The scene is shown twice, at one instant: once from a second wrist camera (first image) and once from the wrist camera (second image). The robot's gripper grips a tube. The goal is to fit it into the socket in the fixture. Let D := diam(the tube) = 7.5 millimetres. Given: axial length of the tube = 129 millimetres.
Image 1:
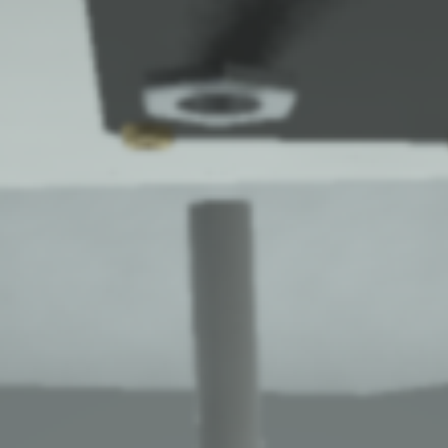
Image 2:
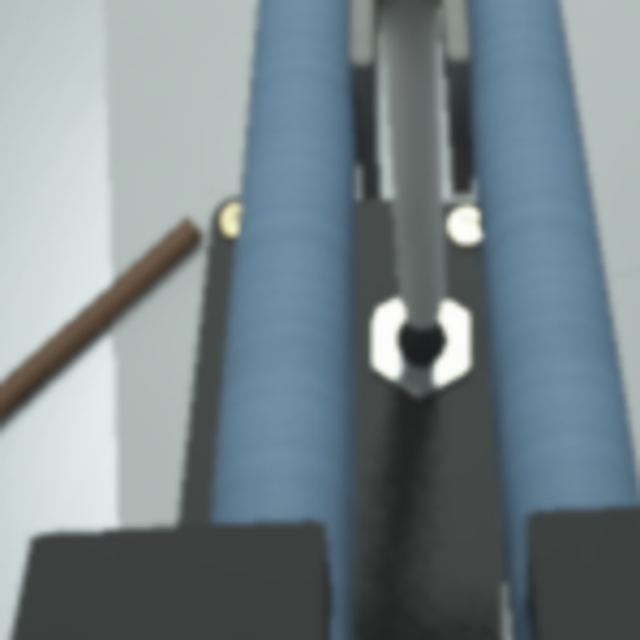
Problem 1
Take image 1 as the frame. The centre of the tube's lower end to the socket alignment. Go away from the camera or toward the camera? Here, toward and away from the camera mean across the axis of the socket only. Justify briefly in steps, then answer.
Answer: Image 1: tip at [219, 205], socket at [219, 105]
Image 2: tip at [422, 305], socket at [421, 339]
Let g be the gap along the axis, d the offset away from image 1's camera, and s the offset to the right in image 1
s ≈ 0.0 mm
In image 1 it looks 10.2 mm out along the axis: 0.97 g + 0.23 d = 10.2
In image 2 it looks 5.2 mm out along the axis: 0.37 g + 0.93 d - 0.08 s = 5.2
Solving: g = 10.1 mm, d = 1.6 mm
Answer: toward
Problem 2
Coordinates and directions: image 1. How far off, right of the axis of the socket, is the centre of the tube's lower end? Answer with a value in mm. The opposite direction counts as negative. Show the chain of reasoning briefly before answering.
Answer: Tip at [219, 205], socket at [219, 105]
Gap along the axis ≈ 10.1 mm
Pushed straight in, it lands at [219, 108]
Its miss has a component of 0.3 px left
Scale that way ≈ 9.02 px/mm
Offset = 0.3 / 9.02 = 0.0 mm
Answer: 0.0
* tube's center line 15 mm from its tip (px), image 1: [225, 344]
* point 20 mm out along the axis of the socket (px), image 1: [220, 295]
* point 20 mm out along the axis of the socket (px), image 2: [424, 289]
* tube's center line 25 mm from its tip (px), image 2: [419, 238]
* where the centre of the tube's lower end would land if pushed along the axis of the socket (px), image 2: [421, 330]
